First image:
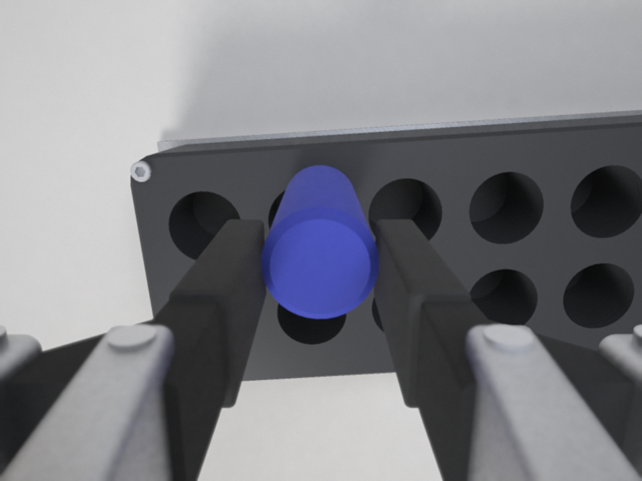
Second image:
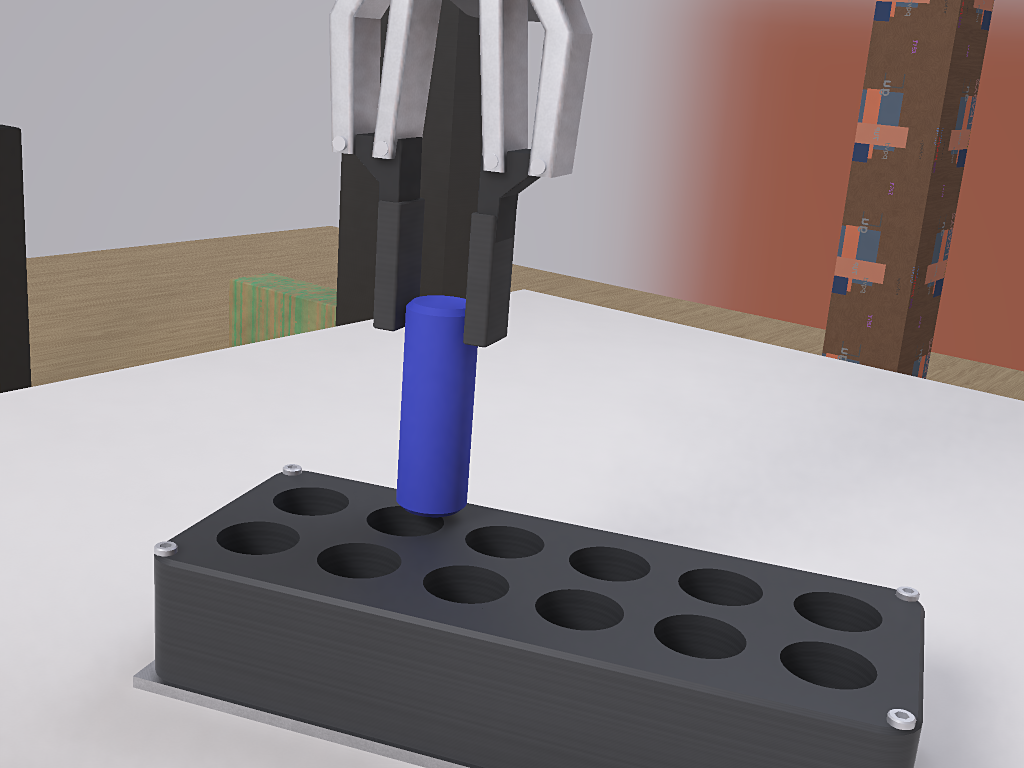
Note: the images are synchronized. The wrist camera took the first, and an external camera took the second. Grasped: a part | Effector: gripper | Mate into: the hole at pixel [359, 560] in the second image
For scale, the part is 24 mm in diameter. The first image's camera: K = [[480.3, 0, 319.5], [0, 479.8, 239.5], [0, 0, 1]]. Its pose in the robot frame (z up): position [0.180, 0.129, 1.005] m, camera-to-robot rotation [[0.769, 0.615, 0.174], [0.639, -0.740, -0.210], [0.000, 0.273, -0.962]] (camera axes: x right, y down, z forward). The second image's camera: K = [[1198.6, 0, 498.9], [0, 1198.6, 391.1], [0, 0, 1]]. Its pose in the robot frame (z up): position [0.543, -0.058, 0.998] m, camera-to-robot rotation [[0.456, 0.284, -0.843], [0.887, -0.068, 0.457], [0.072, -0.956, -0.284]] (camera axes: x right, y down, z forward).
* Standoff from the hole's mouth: 3.7 mm

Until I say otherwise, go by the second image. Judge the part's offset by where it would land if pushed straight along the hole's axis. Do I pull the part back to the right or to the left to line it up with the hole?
left

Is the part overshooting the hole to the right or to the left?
right
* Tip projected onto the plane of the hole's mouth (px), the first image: (320, 197)
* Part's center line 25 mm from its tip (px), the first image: (320, 216)
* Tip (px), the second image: (431, 505)
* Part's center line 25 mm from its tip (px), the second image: (435, 436)
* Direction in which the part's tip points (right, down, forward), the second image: [-0.07, 0.96, 0.28]
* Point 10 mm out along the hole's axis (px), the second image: (360, 530)
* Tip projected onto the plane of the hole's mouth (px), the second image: (430, 515)

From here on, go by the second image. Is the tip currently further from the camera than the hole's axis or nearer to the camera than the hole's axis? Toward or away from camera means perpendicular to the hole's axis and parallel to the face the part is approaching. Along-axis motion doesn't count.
Further

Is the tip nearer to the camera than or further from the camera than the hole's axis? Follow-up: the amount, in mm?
37.7 mm further
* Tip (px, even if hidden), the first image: (320, 199)
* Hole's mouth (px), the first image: (311, 313)
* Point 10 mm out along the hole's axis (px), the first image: (311, 325)
